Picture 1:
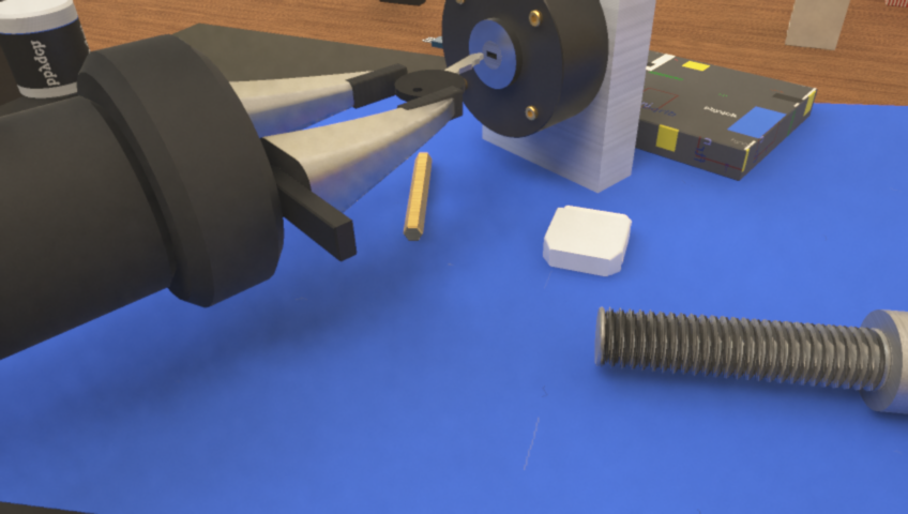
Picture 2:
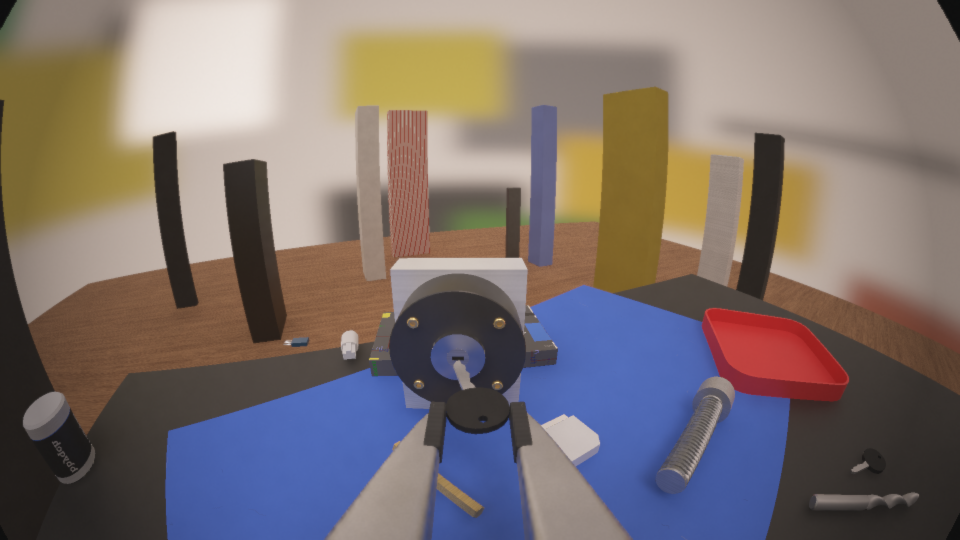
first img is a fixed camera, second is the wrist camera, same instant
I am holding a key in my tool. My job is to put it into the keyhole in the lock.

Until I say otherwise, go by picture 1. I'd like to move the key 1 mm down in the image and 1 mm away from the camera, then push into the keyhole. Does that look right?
No. Tilt the key's tail end 7° up in the image and 14° away from the camera, pivoting on its tip. Then make that move, and guide it straight in.
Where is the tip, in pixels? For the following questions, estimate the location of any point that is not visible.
(481, 55)
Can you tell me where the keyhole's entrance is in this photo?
(491, 55)
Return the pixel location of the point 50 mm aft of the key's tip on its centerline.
(411, 97)
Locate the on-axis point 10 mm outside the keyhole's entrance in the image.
(474, 60)
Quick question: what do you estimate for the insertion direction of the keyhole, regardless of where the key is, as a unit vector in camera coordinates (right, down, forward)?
[0.76, -0.40, 0.52]
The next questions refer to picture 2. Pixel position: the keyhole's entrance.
(457, 358)
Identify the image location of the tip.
(458, 362)
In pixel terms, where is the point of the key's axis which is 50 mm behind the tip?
(485, 428)
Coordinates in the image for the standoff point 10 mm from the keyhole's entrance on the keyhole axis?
(456, 368)
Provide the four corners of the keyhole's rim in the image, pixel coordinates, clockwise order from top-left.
(451, 356), (463, 356), (463, 360), (451, 360)
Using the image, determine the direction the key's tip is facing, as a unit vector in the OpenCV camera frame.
[-0.27, -0.32, 0.91]
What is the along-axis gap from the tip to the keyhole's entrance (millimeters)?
6 mm
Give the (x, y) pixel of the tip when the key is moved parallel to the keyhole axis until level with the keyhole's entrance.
(458, 356)
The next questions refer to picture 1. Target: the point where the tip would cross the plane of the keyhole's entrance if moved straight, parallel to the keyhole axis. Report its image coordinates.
(492, 52)
